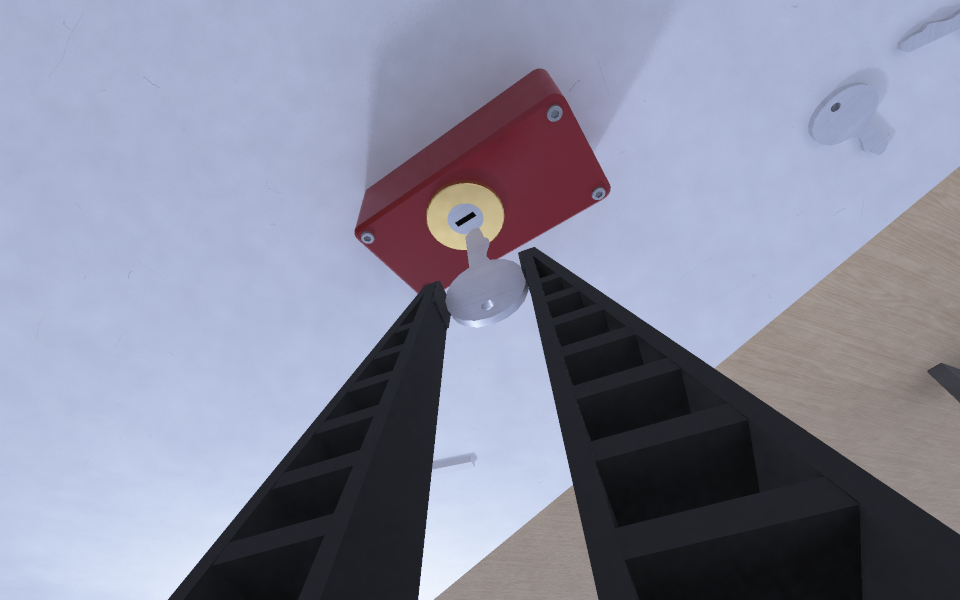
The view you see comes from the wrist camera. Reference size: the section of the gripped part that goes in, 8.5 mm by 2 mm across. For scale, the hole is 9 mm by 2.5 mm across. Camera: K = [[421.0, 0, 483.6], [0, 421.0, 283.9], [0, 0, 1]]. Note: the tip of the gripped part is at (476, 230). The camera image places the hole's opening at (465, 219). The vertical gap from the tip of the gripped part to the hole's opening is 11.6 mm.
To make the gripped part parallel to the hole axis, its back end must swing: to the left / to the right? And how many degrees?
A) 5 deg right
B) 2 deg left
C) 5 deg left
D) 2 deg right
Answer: B

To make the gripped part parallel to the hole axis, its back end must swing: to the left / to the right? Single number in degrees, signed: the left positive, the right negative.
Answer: +2

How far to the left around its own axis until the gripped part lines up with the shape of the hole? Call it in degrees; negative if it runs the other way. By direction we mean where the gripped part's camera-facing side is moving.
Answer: +14

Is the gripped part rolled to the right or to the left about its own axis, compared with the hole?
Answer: right

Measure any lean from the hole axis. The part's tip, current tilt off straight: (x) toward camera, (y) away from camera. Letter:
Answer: y

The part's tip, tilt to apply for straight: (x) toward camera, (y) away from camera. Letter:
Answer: x

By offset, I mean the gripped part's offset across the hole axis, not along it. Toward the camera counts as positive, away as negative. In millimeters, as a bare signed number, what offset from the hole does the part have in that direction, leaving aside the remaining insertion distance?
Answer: 2

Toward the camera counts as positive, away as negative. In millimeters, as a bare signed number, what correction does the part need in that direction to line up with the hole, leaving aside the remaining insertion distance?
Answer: -2
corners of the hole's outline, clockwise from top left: (454, 222), (472, 211), (476, 215), (458, 226)
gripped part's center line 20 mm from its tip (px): (481, 262)
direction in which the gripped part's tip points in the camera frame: [-0.10, -0.64, 0.76]
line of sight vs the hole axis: 33 deg
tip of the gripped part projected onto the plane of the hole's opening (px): (474, 214)
